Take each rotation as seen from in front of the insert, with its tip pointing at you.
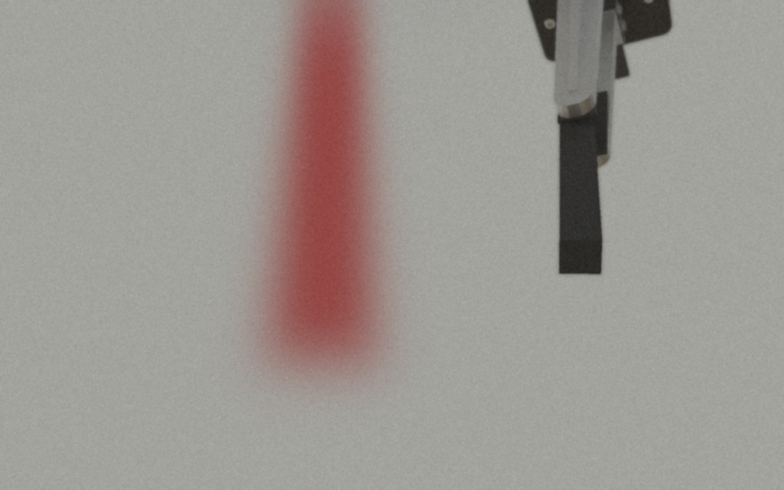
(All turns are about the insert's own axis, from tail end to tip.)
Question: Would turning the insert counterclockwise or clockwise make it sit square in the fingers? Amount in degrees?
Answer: Counterclockwise, 14.8 degrees

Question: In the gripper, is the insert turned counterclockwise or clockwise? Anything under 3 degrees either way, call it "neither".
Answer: Clockwise
